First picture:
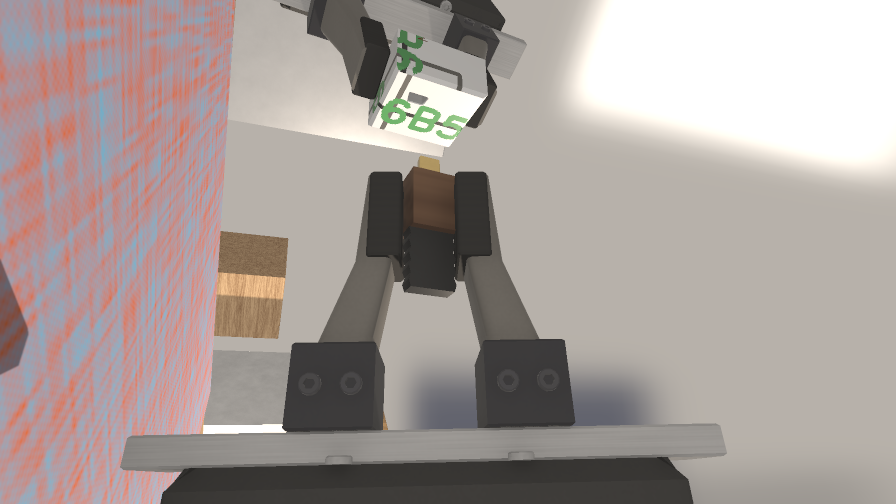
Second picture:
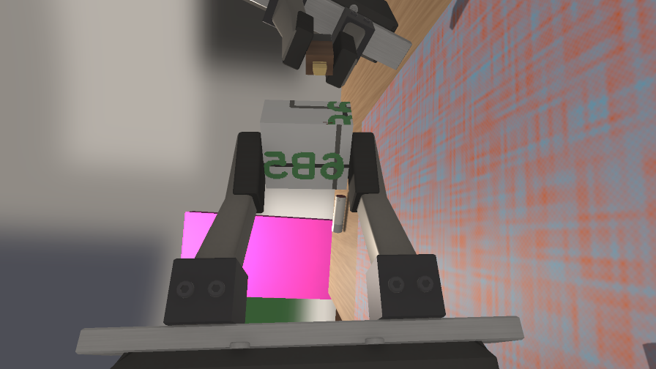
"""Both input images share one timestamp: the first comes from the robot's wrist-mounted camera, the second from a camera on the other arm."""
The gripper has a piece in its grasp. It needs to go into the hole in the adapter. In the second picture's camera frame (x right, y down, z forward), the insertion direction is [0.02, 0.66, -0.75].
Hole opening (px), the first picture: (416, 99)
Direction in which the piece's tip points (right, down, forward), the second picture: [0.03, 0.66, -0.75]

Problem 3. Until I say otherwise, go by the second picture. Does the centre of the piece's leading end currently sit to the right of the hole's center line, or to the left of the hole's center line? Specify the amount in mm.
0 mm
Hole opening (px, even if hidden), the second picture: (320, 122)
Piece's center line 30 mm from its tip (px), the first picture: (429, 260)
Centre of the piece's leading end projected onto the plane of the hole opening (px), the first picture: (427, 84)
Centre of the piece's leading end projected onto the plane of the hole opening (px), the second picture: (320, 105)
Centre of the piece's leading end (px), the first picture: (427, 161)
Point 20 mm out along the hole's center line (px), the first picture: (416, 151)
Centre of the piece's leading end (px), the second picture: (319, 71)
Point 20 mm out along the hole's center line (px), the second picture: (320, 96)

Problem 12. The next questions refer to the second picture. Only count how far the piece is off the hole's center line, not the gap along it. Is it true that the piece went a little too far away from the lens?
No

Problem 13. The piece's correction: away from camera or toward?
Away from the camera.

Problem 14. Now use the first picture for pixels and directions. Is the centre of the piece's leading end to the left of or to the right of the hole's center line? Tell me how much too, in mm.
Right, 3 mm

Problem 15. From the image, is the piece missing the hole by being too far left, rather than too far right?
No
